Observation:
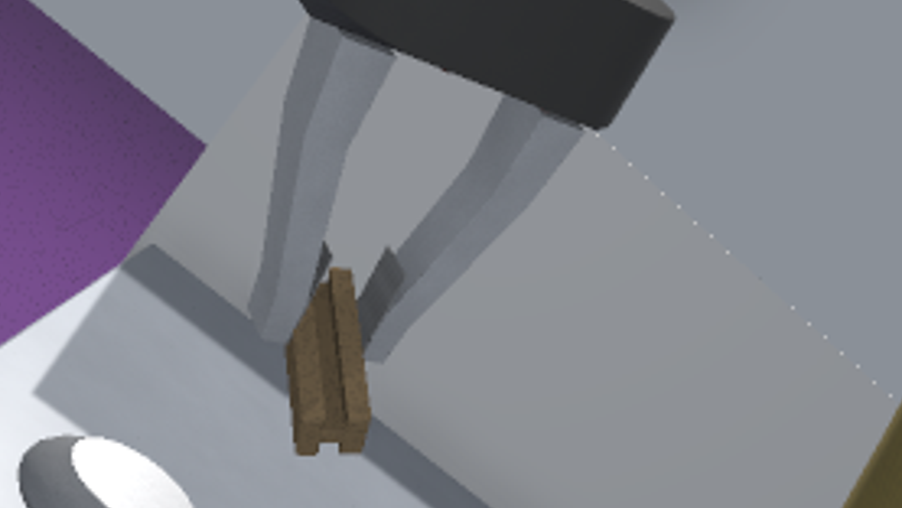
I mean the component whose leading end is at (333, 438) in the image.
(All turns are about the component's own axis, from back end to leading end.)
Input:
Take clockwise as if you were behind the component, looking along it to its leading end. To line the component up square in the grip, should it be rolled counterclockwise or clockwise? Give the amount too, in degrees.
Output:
counterclockwise, 23.0°
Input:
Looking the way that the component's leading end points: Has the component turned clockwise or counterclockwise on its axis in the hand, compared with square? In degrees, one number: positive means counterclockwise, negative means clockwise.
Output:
-23.0
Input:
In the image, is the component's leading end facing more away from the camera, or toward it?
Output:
toward
